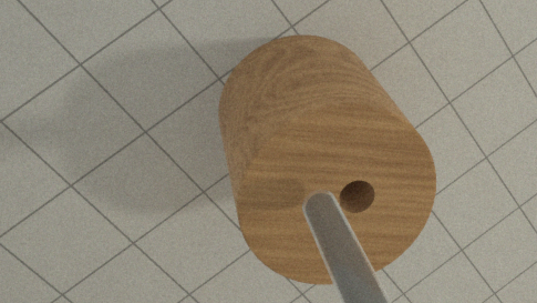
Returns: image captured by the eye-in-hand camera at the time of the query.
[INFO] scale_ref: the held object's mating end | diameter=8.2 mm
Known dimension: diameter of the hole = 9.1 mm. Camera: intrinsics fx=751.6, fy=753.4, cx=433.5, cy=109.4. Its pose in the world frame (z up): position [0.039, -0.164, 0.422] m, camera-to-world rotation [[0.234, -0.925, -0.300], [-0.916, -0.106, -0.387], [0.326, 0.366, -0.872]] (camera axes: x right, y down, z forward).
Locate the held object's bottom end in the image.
[318, 204]

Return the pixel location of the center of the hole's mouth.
[357, 196]

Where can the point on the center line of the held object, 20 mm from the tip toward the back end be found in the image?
[337, 242]

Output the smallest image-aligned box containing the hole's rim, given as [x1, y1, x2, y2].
[339, 180, 374, 213]

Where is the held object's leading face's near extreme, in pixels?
[312, 191]

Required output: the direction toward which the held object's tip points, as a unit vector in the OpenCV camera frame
[-0.33, -0.29, 0.90]

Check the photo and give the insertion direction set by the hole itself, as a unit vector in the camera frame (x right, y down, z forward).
[-0.33, -0.37, 0.87]

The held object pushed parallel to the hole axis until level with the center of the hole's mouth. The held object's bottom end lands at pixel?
[313, 189]

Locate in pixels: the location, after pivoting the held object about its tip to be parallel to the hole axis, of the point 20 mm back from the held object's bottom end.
[337, 249]

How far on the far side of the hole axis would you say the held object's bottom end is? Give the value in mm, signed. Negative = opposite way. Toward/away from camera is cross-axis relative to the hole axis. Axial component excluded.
-7.2

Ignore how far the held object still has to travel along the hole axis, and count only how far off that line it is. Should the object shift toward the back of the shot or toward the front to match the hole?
Toward the back

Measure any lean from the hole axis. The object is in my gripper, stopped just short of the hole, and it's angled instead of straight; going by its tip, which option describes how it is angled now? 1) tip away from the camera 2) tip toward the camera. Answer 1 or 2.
1

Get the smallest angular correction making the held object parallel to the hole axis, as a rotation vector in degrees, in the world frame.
[1, -4, 0]

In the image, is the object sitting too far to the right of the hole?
No

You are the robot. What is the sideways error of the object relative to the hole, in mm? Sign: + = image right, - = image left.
-9.0 mm

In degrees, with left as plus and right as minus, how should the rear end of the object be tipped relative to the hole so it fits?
+1.7°

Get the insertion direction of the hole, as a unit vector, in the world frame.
[0.00, 0.00, -1.00]

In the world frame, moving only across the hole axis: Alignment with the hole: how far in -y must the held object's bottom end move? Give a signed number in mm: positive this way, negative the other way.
11.5

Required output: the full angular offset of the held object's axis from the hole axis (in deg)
4.4
